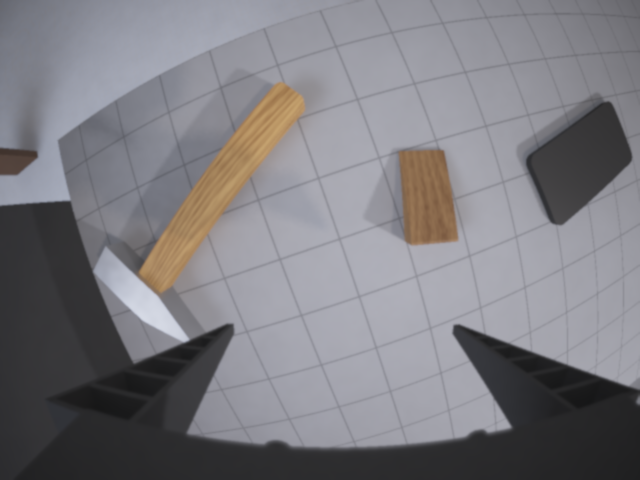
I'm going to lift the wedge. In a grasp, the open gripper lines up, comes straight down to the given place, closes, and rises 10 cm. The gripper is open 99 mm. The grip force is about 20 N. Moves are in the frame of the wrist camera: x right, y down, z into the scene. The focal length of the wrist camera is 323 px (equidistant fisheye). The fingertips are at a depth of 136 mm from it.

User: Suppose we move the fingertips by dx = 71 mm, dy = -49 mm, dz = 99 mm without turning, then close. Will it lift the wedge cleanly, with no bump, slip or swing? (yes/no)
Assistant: yes

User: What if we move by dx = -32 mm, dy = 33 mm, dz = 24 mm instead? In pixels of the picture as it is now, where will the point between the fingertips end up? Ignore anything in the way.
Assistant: [280, 377]

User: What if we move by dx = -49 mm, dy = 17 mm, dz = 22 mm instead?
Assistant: [248, 349]

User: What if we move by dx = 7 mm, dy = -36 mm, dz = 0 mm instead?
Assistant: [363, 249]

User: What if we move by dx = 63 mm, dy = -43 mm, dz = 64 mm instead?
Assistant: [434, 234]
